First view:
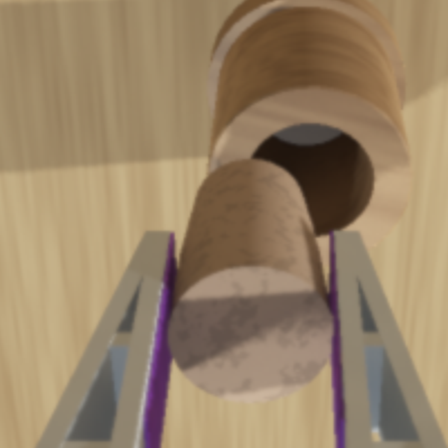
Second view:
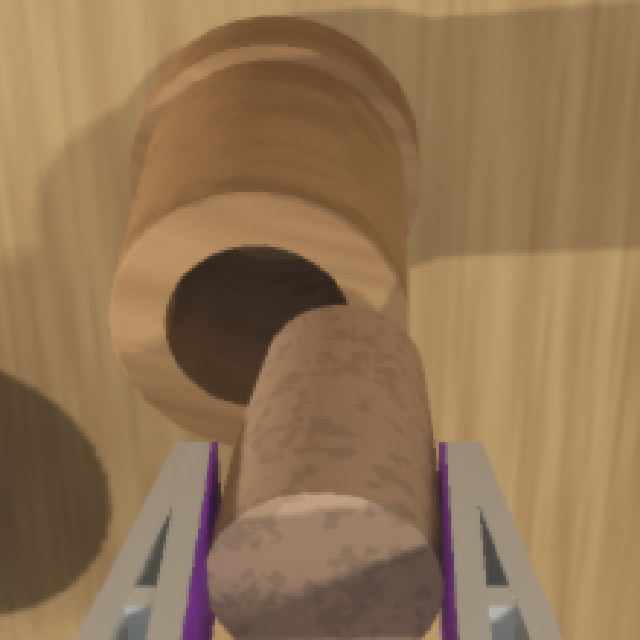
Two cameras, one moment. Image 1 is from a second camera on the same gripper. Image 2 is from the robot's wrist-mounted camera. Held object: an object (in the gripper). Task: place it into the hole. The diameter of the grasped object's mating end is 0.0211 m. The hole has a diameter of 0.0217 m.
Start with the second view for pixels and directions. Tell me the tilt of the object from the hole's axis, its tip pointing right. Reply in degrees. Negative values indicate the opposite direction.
2
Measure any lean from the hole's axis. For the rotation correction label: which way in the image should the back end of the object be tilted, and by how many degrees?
Right, 2°
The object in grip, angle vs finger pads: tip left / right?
Right
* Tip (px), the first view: [249, 208]
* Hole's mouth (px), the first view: [309, 182]
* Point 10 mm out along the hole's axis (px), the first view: [310, 212]
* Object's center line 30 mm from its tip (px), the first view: [251, 313]
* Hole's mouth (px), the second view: [259, 329]
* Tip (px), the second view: [344, 373]
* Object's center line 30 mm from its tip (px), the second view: [327, 548]
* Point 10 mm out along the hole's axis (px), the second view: [254, 377]
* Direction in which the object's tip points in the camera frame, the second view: [0.04, -0.61, 0.79]
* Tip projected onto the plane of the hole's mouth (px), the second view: [345, 330]
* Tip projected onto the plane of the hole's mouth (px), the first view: [250, 181]
